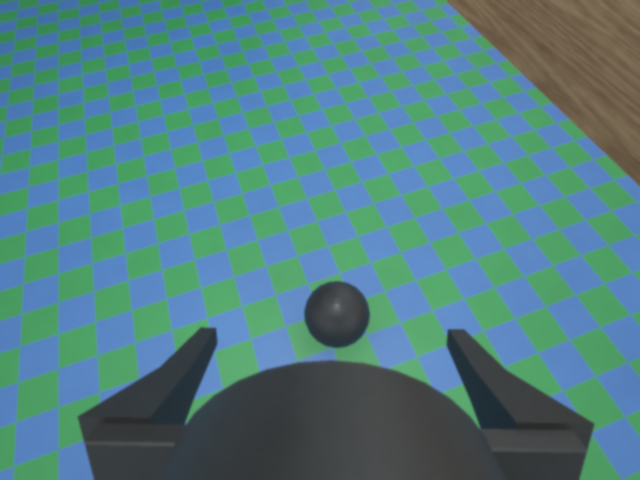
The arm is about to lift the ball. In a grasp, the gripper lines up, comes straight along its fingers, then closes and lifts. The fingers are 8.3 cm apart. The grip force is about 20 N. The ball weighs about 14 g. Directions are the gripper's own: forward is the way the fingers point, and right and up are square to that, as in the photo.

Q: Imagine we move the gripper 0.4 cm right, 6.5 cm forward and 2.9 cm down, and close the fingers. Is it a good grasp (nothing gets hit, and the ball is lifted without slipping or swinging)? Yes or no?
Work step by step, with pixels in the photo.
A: Open fingertips: (262, 314) and (415, 315)
Their height above the table: 1.5 cm
Way in: clear.
The fingers overlap it by 1.9 cm from their tips.
Width at the pads: 3.5 cm
Once gripped, the pads press on it head-on.
Weight: about 14 g
Center of mass: (336, 313)
The pads can hold that.
Answer: Yes

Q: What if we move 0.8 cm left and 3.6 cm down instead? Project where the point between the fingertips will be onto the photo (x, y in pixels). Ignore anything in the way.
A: (311, 414)

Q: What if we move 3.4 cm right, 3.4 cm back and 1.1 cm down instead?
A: (450, 436)

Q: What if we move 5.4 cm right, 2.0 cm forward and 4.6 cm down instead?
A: (452, 401)

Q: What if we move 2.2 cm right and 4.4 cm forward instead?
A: (377, 283)

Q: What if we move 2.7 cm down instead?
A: (331, 397)

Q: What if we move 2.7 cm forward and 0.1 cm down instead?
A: (331, 302)

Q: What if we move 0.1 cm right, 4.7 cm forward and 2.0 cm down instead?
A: (333, 318)
